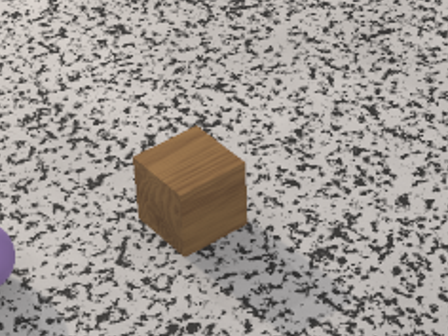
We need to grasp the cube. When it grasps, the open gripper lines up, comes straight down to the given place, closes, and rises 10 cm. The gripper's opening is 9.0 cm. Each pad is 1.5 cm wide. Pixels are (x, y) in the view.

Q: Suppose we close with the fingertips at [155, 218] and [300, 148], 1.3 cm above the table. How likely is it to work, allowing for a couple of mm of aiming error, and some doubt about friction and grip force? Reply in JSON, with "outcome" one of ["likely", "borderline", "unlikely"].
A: {"outcome": "borderline"}
